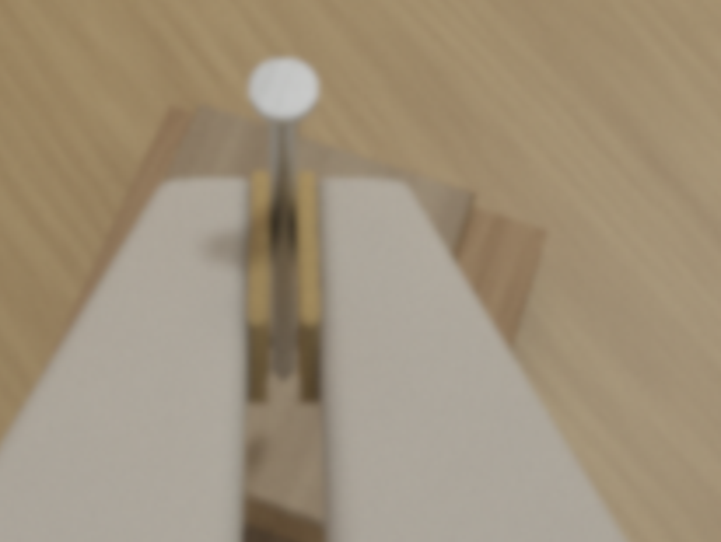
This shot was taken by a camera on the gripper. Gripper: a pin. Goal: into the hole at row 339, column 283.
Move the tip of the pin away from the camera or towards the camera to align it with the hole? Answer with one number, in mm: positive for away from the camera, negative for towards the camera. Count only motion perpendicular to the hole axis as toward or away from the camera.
6.6

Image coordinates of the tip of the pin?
[283, 381]

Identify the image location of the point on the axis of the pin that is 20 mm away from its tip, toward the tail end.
[283, 283]

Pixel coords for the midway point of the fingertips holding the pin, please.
[283, 208]

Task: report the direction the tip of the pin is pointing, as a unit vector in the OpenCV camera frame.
[0.00, 0.61, 0.79]

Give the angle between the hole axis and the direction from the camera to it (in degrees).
23

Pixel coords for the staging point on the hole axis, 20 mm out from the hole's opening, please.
[283, 243]

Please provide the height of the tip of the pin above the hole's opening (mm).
6.4

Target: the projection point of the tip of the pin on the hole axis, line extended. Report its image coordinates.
[283, 311]

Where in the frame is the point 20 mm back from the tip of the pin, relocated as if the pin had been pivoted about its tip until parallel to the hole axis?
[283, 283]

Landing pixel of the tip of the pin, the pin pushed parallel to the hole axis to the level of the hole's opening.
[283, 408]
